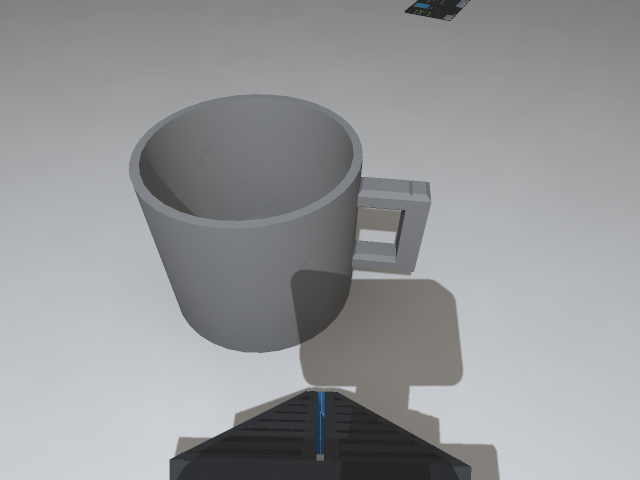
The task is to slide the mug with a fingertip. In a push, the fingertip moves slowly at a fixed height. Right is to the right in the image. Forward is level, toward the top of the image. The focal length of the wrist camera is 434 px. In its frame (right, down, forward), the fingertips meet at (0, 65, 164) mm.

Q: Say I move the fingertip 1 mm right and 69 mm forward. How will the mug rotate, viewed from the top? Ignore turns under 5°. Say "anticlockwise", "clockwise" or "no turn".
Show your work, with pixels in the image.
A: The push goes from (321, 410) to (323, 271).
In the image, it goes mostly up.
The center of mass is at (271, 233). Projected to the push's height, it's at (275, 267).
The push's line passes right of the center of mass.
Pushing up, right of the center of mass, turns it counterclockwise.
Answer: anticlockwise
